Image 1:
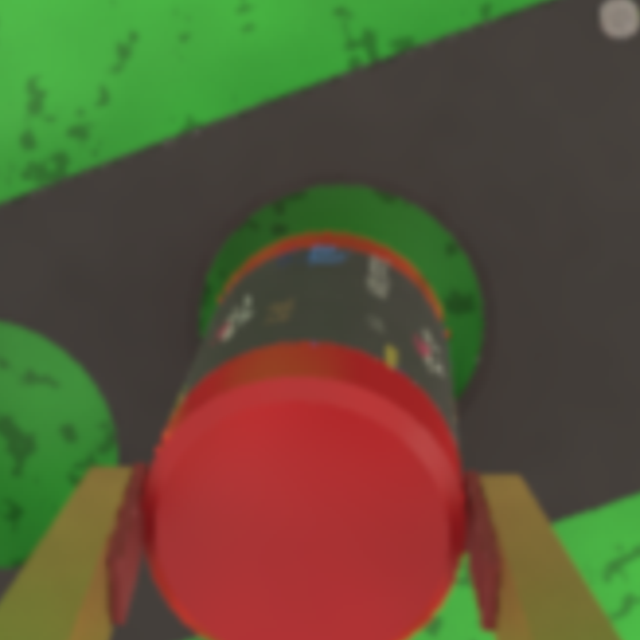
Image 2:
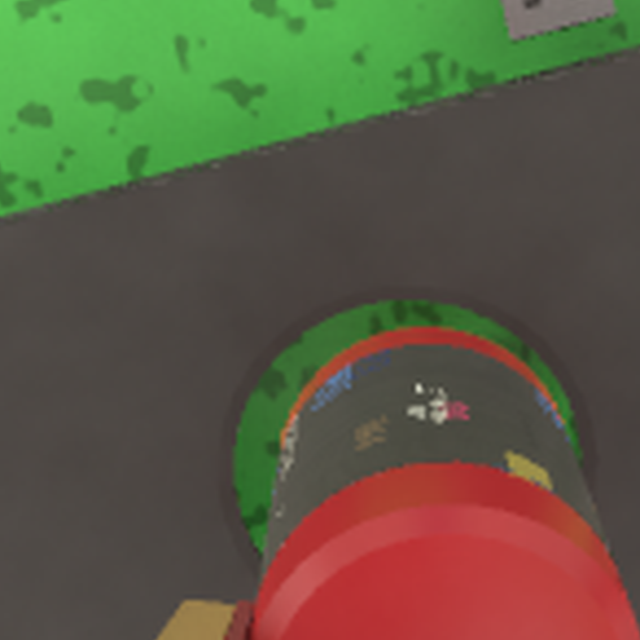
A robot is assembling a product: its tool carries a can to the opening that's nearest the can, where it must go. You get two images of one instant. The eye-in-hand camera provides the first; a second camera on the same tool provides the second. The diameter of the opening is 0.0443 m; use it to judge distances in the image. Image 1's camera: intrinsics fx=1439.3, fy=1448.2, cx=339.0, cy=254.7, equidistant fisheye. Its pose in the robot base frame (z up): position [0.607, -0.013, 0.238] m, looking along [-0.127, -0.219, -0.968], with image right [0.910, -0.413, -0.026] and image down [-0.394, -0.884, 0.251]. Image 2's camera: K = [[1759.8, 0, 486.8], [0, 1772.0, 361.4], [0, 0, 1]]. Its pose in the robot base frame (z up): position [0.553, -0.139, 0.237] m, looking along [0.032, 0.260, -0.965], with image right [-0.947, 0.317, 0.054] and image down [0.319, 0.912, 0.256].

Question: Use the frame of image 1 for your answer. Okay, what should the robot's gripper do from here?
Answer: It's lined up and straight, so slide it straight in.
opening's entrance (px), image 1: (341, 327)
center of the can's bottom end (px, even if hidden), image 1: (328, 344)
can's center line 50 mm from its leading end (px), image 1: (310, 473)
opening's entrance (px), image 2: (408, 472)
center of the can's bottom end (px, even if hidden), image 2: (424, 464)
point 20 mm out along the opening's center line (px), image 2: (410, 527)
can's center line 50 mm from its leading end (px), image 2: (440, 624)
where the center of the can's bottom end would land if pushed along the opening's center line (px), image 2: (424, 458)
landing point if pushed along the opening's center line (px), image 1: (329, 339)
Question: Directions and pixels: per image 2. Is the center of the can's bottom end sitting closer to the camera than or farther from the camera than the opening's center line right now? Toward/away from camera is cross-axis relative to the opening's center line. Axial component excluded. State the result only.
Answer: closer
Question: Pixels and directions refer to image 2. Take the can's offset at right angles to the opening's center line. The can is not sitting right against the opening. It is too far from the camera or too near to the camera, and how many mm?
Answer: Too near to the camera, by 2 mm.
